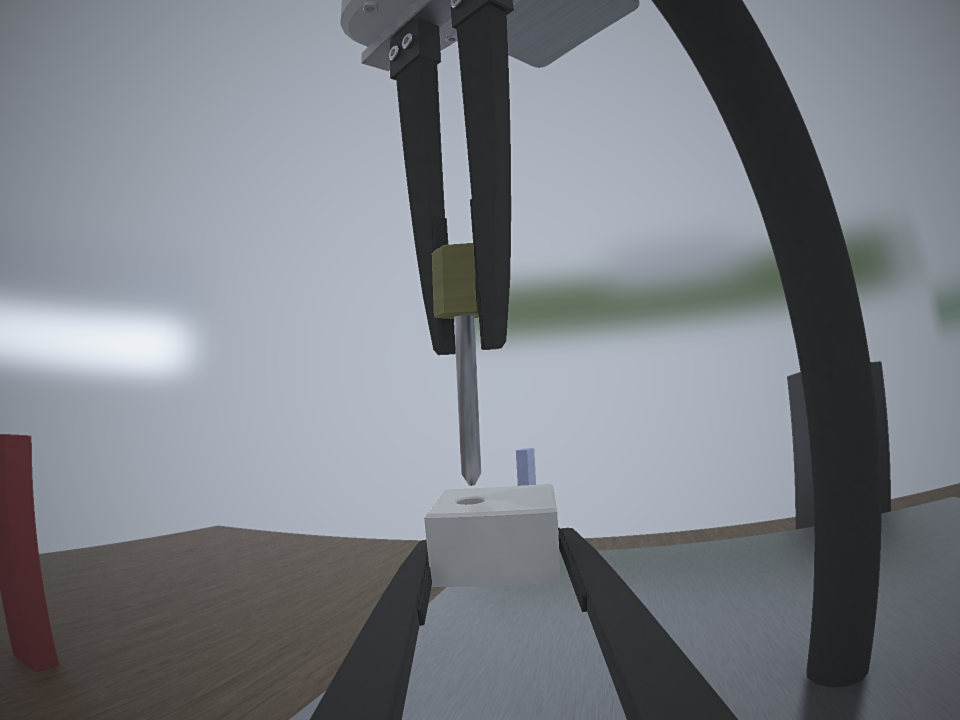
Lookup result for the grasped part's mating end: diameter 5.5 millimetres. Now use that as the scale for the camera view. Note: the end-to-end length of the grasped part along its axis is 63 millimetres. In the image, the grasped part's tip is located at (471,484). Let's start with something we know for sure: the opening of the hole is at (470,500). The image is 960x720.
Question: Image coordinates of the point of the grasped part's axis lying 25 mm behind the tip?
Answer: (467,392)
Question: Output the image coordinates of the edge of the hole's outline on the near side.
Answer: (470,504)
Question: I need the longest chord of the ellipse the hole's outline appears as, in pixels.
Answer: 28
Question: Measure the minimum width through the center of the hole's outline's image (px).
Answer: 7
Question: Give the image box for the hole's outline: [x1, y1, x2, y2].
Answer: [456, 496, 484, 504]
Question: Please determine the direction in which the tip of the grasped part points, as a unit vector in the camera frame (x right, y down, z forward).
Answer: [0.04, 1.00, 0.00]
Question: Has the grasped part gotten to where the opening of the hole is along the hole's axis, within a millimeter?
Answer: No
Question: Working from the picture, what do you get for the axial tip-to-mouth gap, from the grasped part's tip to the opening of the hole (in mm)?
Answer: 3.4
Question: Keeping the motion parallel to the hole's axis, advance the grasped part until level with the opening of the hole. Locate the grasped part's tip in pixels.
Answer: (472,497)
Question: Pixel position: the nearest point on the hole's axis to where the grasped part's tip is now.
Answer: (469,488)
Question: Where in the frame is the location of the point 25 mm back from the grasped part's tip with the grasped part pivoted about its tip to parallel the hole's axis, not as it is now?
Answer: (464,392)
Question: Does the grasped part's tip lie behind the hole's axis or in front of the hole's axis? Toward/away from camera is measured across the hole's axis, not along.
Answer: Behind
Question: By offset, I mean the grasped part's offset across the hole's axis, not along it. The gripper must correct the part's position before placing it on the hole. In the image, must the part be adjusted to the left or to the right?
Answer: To the left
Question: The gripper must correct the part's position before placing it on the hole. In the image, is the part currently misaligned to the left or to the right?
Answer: To the right
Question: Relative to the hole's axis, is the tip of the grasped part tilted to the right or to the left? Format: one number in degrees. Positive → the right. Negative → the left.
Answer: -2
